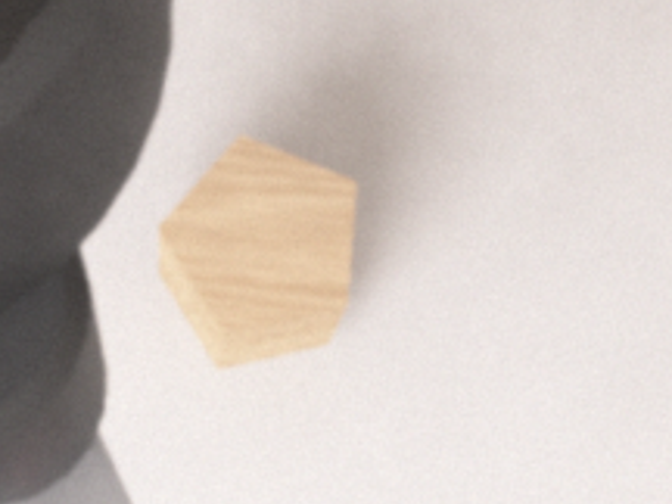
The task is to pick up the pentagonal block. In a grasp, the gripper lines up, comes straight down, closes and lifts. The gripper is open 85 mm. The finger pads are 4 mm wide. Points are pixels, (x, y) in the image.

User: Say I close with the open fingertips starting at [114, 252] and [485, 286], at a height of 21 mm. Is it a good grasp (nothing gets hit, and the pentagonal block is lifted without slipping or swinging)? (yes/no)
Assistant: yes
